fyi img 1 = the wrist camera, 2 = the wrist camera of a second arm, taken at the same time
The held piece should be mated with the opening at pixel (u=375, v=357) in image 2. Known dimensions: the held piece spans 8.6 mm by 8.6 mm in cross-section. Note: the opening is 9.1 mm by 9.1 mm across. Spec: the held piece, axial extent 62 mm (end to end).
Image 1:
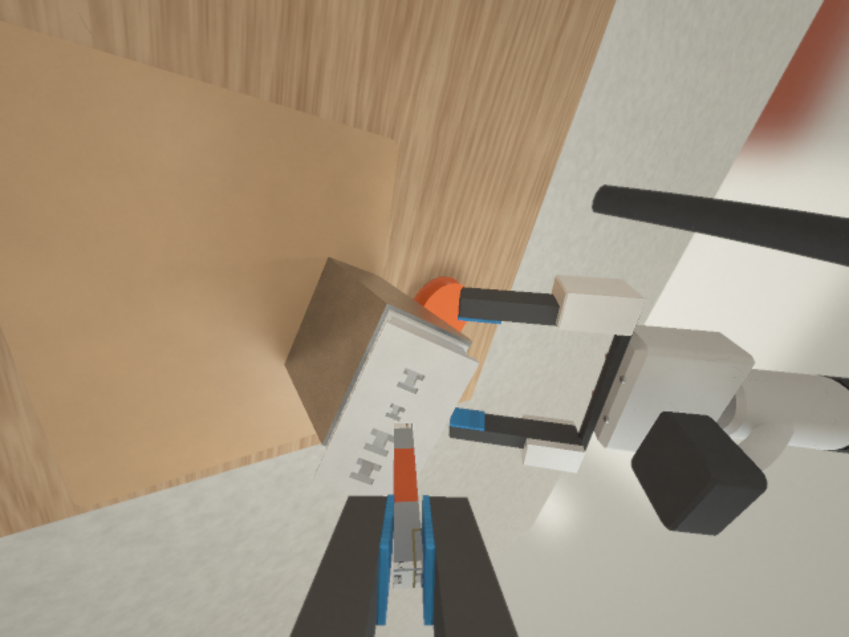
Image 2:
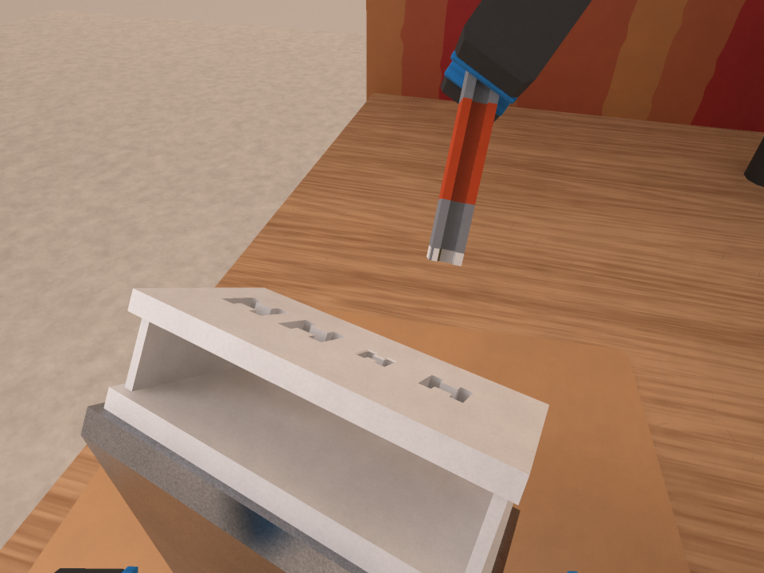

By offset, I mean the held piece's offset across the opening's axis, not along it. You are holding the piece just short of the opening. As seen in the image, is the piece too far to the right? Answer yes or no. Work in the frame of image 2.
Yes

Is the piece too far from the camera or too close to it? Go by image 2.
Too close to the camera, by 3.7 mm.

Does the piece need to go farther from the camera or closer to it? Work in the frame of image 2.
Farther from the camera, by 3.7 mm.

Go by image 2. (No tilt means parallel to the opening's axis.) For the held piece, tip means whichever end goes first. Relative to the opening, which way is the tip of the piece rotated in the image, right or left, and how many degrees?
Right, 6.0 degrees

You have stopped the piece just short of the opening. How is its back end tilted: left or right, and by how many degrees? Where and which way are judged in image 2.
Left, 6.0°

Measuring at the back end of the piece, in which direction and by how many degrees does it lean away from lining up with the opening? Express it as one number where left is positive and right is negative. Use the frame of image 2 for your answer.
+6.0°

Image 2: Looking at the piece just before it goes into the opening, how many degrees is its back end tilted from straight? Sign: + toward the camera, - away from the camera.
+2.5°

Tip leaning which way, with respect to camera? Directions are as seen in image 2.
Away from the camera.
